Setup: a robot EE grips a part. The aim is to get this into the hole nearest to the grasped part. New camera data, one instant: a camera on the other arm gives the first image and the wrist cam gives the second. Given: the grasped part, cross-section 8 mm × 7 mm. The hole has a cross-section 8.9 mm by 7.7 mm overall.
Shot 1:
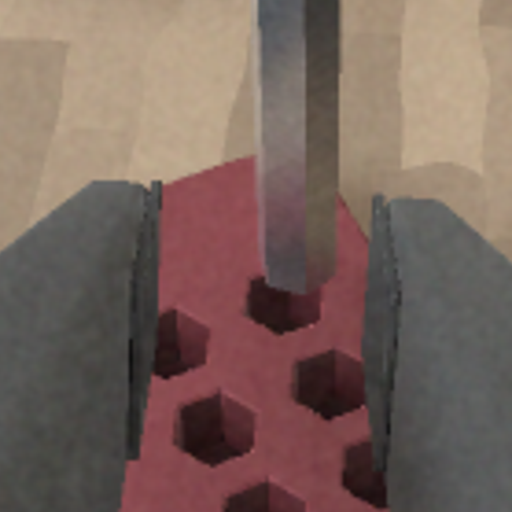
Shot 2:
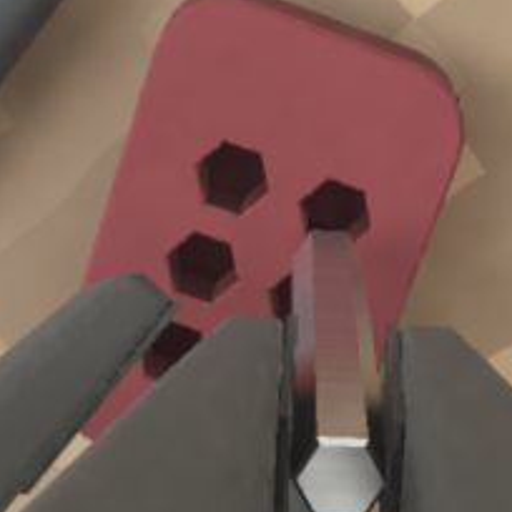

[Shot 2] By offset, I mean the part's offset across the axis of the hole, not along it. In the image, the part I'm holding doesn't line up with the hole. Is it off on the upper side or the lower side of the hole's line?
lower
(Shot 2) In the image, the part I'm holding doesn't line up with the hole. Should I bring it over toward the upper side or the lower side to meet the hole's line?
upper
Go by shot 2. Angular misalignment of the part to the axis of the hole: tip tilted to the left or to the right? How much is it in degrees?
Left, 1°
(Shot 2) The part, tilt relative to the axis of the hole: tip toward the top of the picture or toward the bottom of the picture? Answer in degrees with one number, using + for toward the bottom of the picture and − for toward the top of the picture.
1
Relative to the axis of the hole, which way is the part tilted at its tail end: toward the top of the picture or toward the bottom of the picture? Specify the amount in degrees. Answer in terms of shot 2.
Up, 1°
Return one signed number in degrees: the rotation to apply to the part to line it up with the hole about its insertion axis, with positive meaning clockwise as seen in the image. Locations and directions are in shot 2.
17
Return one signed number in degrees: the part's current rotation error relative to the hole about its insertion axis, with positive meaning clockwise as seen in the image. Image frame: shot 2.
-17
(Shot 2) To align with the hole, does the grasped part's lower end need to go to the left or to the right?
Right
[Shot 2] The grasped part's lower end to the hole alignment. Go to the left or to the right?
Right
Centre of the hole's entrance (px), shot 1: (284, 298)
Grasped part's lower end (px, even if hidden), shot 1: (297, 267)
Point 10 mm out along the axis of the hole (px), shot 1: (283, 238)
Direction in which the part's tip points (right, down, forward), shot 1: [-0.02, 0.56, 0.83]
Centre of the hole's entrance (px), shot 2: (335, 216)
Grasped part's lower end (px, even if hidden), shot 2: (327, 259)
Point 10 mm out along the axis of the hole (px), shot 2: (335, 237)
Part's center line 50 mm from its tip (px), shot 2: (335, 392)
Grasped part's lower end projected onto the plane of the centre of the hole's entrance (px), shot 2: (328, 240)
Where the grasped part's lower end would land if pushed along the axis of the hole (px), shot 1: (298, 319)
